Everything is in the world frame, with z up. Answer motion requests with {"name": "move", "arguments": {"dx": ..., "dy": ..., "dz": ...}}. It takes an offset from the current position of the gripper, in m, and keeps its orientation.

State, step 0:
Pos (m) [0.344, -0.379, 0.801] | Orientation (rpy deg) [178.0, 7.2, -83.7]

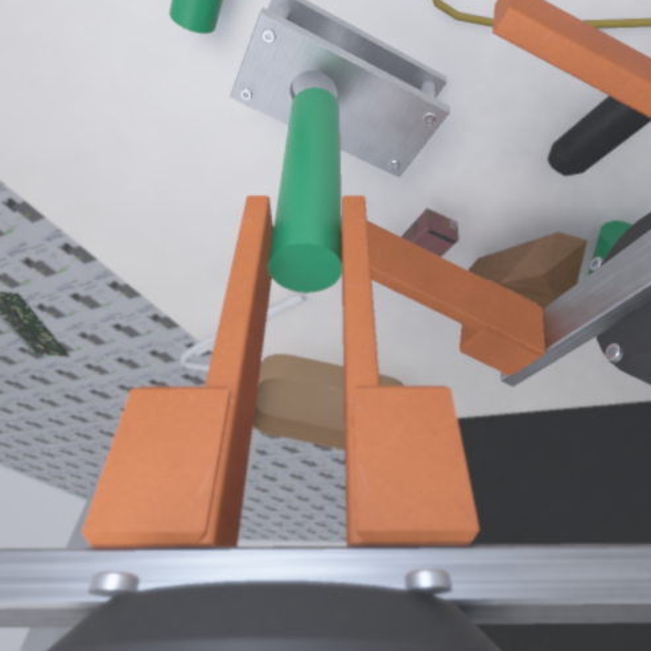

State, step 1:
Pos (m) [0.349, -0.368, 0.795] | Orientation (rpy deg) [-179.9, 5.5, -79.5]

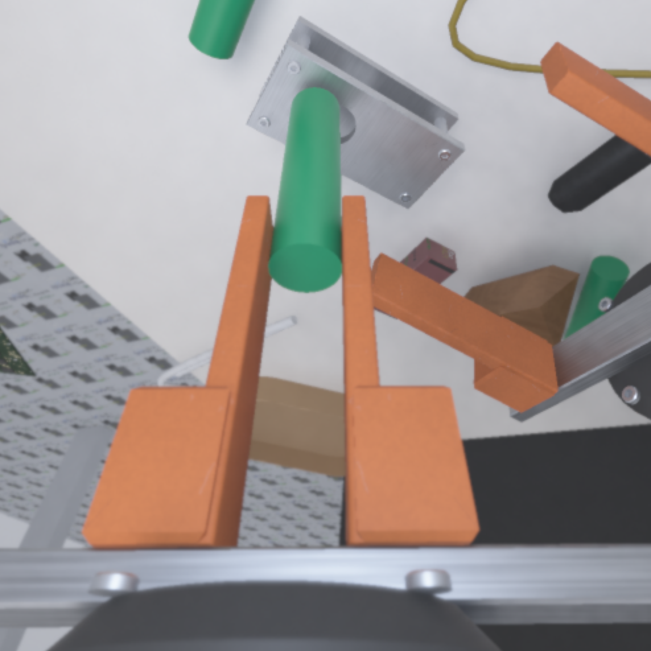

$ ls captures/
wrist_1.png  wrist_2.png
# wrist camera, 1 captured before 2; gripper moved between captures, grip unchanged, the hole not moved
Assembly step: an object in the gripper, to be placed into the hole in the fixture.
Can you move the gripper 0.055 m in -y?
{"name": "move", "arguments": {"dx": 0.000, "dy": -0.055, "dz": 0.000}}
